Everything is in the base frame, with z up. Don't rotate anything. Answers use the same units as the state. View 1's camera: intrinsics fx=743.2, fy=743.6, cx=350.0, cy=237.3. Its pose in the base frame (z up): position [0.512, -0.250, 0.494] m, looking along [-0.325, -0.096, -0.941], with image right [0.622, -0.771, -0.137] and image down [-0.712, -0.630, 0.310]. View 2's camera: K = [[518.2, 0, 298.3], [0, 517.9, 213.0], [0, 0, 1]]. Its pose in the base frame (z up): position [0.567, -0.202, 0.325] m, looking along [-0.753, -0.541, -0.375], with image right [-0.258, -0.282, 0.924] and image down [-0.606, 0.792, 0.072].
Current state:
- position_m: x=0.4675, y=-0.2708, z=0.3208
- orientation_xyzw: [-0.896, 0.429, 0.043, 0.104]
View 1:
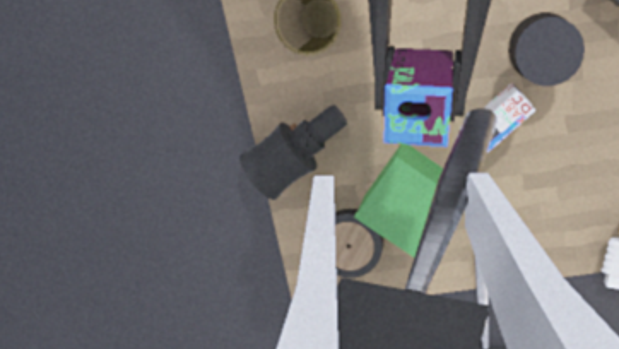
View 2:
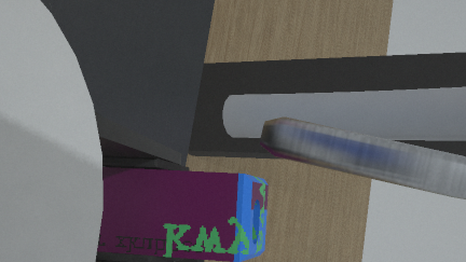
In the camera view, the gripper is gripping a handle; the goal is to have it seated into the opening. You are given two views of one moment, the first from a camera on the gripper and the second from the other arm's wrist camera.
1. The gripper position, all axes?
x=0.4675, y=-0.2708, z=0.3208

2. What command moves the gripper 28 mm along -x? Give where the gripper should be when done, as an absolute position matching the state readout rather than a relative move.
x=0.4395, y=-0.2708, z=0.3208
